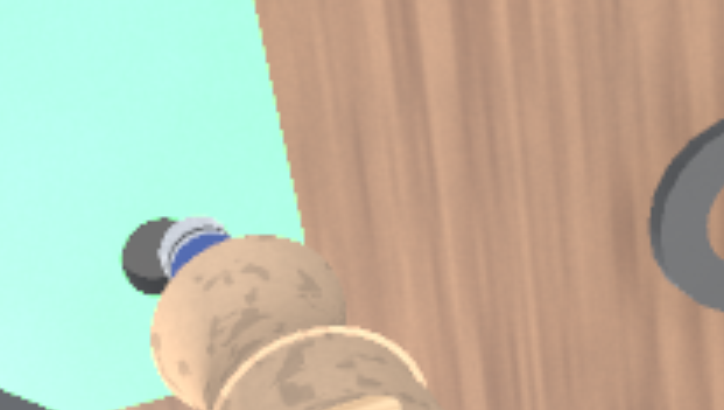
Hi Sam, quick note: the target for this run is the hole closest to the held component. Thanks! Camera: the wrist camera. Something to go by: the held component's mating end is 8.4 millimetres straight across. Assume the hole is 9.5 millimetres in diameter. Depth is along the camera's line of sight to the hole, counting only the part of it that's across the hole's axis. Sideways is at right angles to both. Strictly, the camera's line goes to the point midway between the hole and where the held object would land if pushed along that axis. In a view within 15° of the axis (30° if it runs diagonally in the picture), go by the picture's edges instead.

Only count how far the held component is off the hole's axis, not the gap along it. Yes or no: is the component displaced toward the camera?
Yes

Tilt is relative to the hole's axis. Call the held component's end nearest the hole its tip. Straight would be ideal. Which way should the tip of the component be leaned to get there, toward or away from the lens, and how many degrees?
Away from the lens, 5°

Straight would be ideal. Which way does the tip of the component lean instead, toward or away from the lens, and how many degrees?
Toward the lens, 5°

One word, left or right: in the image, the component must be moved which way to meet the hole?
left

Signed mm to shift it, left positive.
3.8 mm

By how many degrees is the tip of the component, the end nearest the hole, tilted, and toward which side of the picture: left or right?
3° to the left

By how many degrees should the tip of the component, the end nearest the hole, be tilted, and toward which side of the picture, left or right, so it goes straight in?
3° to the right

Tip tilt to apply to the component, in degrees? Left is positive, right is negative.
-3°
